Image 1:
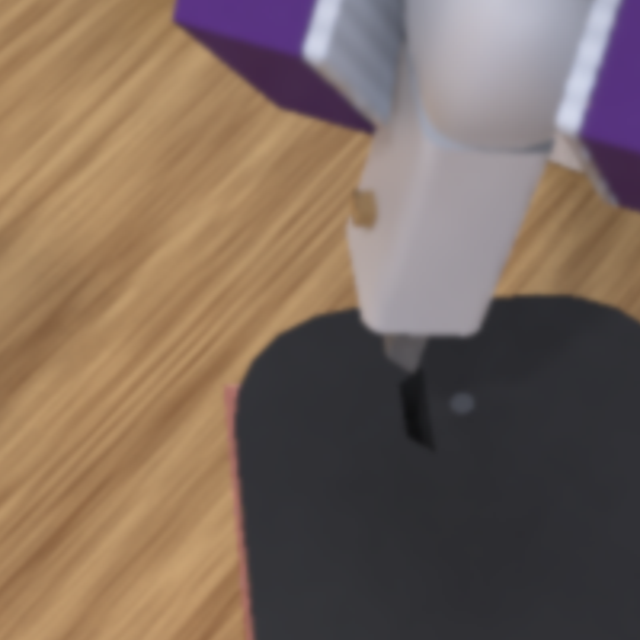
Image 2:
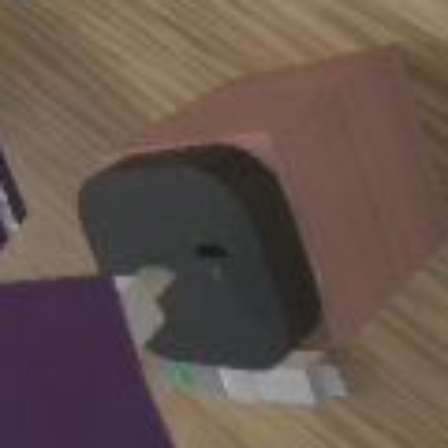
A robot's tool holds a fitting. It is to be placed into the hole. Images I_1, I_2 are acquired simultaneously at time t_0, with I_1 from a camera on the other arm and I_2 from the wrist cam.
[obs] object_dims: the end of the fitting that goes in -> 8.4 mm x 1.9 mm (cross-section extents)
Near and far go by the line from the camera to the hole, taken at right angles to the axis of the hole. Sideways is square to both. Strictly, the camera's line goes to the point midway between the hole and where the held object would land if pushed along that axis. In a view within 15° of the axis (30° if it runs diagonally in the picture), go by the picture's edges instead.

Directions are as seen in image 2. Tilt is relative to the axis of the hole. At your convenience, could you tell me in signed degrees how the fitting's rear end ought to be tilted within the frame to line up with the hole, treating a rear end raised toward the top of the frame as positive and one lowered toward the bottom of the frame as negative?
+11°
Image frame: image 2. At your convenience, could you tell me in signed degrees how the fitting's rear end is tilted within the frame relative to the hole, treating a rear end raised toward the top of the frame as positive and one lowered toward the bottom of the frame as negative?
-11°
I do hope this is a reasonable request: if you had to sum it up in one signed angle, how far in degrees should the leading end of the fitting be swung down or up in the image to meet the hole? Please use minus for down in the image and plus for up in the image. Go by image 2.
-11°
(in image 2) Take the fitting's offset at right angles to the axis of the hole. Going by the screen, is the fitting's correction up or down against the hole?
The correction is down on the screen.
